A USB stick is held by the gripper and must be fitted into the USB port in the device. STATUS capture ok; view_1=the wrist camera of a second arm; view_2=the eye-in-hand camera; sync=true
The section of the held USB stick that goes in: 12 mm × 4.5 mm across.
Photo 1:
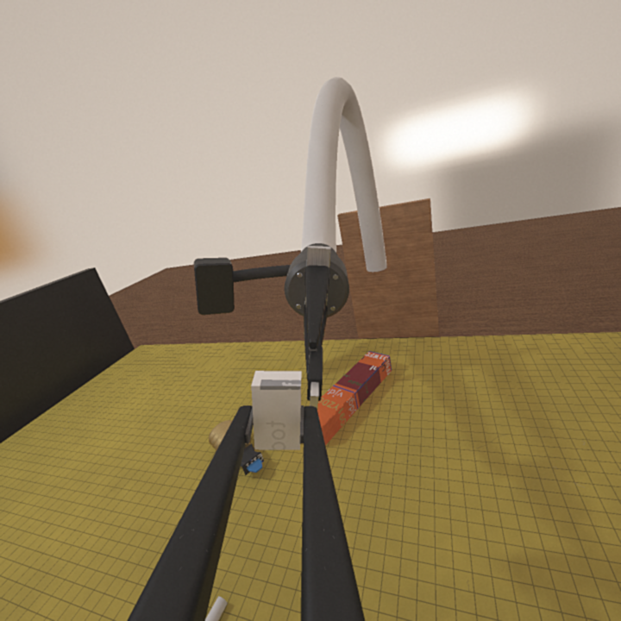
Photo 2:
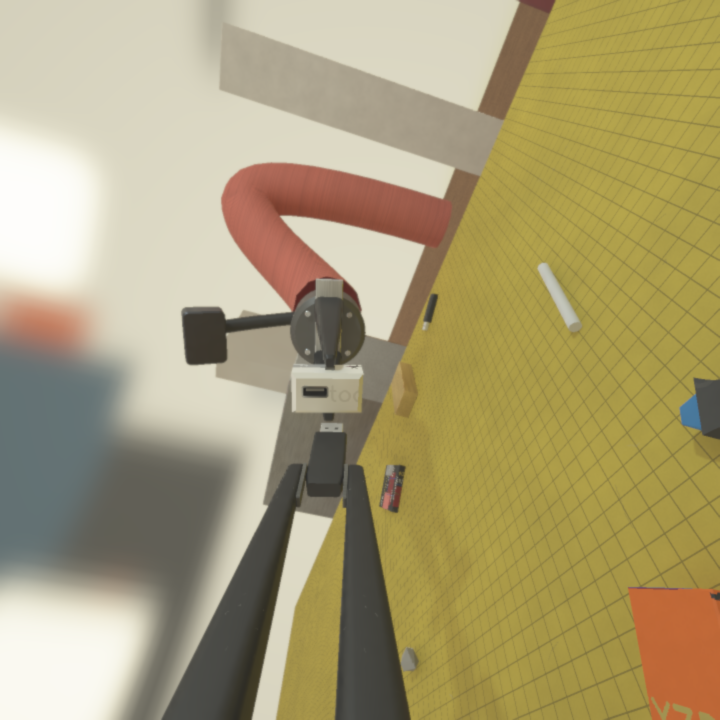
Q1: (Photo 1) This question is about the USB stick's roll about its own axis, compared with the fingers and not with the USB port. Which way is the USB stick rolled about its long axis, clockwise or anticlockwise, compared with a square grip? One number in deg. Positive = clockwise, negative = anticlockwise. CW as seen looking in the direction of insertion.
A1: 0
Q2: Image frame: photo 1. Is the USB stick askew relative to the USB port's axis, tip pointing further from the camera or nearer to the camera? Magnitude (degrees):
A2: Further, 5°
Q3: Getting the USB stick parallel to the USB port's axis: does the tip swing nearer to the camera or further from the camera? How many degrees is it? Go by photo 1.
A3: Nearer, 5°
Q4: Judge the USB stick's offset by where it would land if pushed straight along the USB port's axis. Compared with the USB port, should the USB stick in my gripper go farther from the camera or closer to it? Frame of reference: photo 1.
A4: It should go closer to the camera.
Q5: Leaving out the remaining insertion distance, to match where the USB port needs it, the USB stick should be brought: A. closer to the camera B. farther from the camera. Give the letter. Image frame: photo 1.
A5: A
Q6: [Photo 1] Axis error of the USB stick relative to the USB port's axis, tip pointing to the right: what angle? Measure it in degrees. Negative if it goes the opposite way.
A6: -2
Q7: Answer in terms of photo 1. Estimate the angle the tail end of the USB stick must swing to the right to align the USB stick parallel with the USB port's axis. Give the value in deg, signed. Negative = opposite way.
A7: -2
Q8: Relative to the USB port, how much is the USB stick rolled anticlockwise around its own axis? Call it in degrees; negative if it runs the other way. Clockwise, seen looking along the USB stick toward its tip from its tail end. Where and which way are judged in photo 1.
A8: 2
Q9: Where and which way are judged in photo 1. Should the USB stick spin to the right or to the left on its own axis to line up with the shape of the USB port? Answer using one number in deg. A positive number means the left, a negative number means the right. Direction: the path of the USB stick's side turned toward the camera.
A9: 2
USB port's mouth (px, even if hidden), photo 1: [276, 389]
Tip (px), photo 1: [313, 404]
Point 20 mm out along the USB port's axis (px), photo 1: [279, 370]
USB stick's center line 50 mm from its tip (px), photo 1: [316, 354]
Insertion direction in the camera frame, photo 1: [0.01, 0.35, -0.94]
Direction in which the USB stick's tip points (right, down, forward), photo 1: [-0.04, 0.43, -0.90]
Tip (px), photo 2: [332, 426]
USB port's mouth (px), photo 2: [315, 391]
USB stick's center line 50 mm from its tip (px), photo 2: [324, 486]
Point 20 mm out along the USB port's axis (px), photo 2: [313, 408]
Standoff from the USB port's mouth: 0.7 mm
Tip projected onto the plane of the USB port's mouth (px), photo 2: [332, 425]
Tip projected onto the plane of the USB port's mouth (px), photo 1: [313, 405]
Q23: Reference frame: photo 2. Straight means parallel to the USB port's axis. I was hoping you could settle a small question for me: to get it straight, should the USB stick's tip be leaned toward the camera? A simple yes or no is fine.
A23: No
